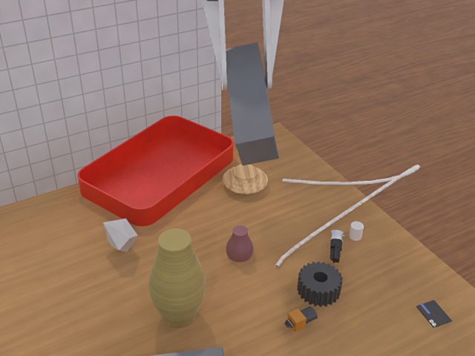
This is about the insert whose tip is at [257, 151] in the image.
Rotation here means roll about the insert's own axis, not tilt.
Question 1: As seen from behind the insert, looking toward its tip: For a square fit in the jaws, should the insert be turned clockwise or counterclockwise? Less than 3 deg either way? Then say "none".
counterclockwise
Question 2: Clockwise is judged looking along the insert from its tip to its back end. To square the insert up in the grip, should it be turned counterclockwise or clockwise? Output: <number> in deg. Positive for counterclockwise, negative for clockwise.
-14
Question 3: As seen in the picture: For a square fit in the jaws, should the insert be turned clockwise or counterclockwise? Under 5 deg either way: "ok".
clockwise
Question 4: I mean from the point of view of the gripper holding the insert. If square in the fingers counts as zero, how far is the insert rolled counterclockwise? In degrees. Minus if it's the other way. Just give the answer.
-14
